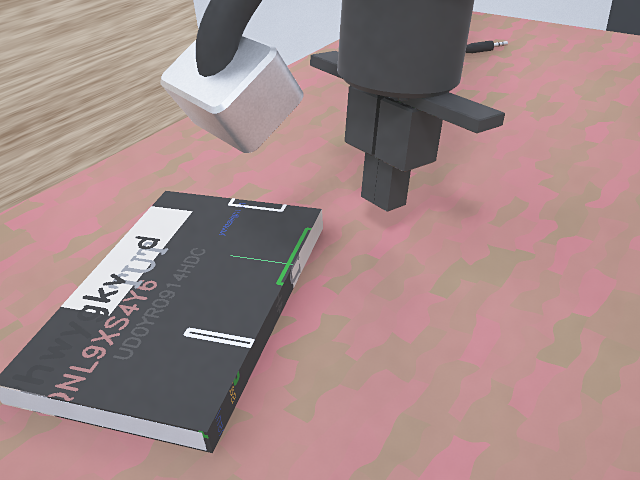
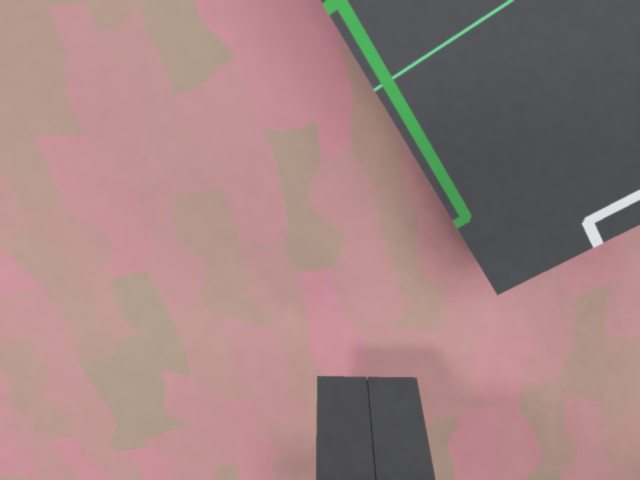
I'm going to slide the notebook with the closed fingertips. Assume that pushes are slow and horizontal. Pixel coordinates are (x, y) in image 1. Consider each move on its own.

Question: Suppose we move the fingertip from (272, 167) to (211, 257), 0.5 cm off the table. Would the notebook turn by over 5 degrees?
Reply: No

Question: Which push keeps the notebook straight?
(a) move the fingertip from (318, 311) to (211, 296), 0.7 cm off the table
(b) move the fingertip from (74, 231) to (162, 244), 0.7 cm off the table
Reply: (a)

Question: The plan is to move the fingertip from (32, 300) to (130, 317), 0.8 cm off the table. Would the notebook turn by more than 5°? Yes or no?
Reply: Yes

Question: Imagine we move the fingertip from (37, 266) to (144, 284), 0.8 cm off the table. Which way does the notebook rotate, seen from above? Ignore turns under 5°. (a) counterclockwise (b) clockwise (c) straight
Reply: c

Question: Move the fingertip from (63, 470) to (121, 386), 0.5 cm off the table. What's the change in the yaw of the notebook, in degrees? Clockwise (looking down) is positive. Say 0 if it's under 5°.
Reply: 0

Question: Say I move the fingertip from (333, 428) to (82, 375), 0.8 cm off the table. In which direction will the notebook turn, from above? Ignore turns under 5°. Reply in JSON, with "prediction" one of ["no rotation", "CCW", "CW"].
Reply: {"prediction": "CW"}

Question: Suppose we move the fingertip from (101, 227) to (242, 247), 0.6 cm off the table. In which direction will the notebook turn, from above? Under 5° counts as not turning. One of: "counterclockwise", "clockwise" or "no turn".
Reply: clockwise

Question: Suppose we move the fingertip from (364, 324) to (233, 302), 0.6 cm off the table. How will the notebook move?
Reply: It slides along with almost no turn.

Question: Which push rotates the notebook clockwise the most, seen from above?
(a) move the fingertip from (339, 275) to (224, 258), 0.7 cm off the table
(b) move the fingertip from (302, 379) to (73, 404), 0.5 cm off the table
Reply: (b)
